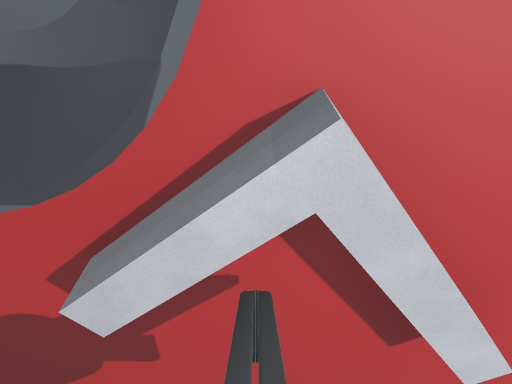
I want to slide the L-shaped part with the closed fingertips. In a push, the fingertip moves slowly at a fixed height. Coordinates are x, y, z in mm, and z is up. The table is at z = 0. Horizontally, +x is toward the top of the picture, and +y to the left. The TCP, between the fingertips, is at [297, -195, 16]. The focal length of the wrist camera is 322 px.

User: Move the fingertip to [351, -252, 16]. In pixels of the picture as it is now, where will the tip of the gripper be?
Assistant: [418, 194]

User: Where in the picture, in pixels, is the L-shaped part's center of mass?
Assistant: [318, 255]

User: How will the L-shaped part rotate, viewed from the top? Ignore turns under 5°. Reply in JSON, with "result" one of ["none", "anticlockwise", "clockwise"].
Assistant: {"result": "none"}
